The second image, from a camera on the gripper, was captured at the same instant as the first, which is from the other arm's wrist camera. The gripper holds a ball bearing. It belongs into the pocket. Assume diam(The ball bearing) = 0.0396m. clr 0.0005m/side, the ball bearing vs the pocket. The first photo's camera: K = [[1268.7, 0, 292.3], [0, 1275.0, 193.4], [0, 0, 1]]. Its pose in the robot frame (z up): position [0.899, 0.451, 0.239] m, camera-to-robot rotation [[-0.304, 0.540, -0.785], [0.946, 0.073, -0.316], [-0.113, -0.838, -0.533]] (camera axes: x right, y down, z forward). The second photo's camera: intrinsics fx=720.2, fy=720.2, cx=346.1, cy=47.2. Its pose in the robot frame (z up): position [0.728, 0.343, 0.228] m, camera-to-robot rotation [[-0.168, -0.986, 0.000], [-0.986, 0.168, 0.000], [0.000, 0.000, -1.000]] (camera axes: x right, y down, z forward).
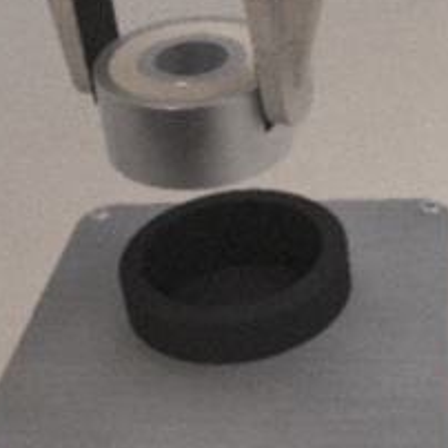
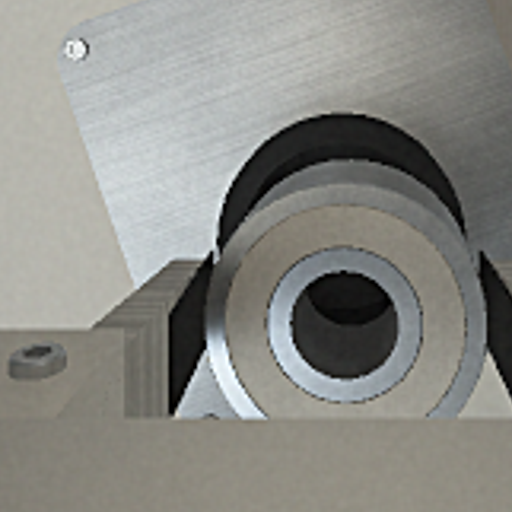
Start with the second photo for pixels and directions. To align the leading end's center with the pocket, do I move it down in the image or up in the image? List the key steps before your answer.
Leading end at (350, 280), pocket at (341, 242)
Gap along the axis ≈ 29.5 mm
Pushed straight in, it lands at (349, 233)
Its miss has a component of 9.1 px up in the image
Scale that way ≈ 4.89 px/mm
Offset = 9.1 / 4.89 = 1.9 mm
So: Down

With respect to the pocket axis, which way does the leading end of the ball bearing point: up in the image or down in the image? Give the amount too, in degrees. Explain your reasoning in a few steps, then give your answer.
Leading end at (350, 280)
10 mm back along its center line: (347, 302)
If it were straight, that would be at (351, 302)
The difference has a component of 0.6 px down in the image
At about 6.69 px/mm, that's 0.6 / 6.69 = 0.1 mm
Its back end leans asin(0.1 / 10) = 1° that way, so its leading end points up in the image
So: 1 deg up

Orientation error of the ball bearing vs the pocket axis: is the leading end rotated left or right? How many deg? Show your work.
Leading end at (350, 280)
10 mm back along its center line: (347, 302)
If it were straight, that would be at (351, 302)
The difference has a component of 3.5 px left
At about 6.69 px/mm, that's 3.5 / 6.69 = 0.5 mm
Its back end leans asin(0.5 / 10) = 3° that way, so its leading end points right
So: 3 deg right
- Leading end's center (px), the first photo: (201, 138)
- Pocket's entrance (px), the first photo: (232, 250)
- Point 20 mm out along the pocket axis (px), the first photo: (219, 173)
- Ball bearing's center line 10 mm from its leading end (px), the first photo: (196, 95)
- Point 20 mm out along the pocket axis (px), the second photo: (340, 273)
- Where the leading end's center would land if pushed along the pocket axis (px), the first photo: (221, 253)

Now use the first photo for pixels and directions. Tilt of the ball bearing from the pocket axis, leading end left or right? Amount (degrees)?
3 deg left

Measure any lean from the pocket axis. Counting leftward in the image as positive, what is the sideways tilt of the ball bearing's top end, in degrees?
-3°

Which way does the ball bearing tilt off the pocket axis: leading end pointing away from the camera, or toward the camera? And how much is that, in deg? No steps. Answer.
1 deg away
